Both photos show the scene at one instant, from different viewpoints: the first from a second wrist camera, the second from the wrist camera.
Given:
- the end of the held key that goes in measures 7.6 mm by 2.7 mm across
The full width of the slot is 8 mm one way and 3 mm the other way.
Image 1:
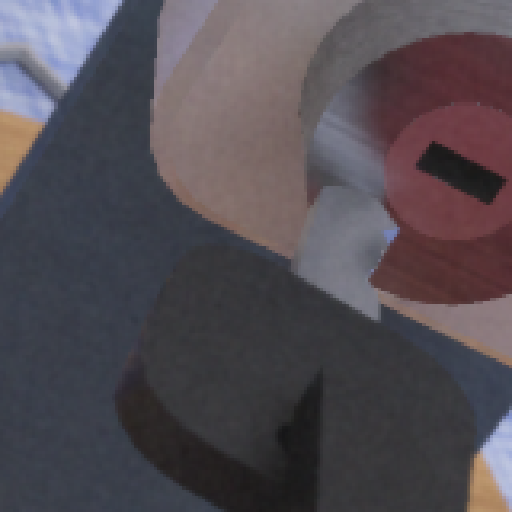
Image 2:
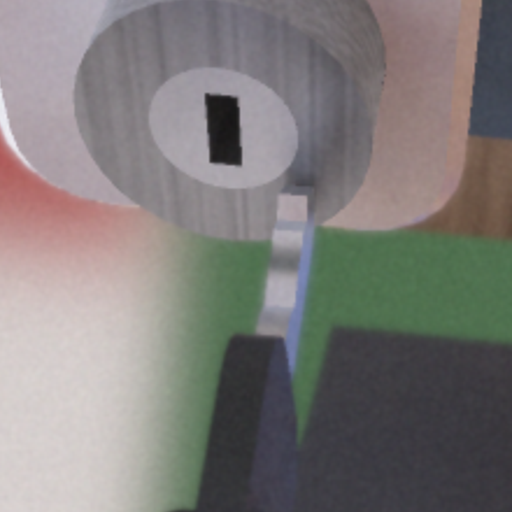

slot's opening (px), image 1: (461, 172)
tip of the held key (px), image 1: (358, 205)
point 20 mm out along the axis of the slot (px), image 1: (492, 304)
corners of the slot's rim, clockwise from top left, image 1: (432, 139), (508, 179), (489, 205), (413, 166)
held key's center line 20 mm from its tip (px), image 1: (329, 316)
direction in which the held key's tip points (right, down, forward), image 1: [0.08, -0.26, 0.96]
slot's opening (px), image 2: (224, 130)
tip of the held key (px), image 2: (300, 193)
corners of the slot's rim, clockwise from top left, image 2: (204, 92), (238, 96), (242, 166), (210, 162)
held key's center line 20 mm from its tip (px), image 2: (271, 376)
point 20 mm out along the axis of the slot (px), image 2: (180, 283)
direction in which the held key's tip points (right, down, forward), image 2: [0.07, -0.88, 0.47]
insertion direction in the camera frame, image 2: [0.06, -0.76, 0.64]
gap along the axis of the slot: 0.4 mm
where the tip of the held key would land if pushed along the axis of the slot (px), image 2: (300, 190)
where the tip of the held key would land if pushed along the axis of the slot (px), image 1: (358, 203)
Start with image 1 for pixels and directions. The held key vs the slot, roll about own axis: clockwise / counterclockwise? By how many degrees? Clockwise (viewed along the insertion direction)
2 deg counterclockwise
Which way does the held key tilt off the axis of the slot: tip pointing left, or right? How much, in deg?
9 deg right
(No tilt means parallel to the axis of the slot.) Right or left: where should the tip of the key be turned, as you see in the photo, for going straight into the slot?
left
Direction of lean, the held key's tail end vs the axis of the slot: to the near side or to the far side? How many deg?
8 deg to the near side
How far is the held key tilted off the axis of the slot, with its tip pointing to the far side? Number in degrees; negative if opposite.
8
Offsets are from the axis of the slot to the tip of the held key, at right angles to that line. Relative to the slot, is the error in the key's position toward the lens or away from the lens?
Away from the lens
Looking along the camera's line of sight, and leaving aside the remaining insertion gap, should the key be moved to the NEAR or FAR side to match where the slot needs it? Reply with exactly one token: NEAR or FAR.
NEAR
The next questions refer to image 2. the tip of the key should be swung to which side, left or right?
right
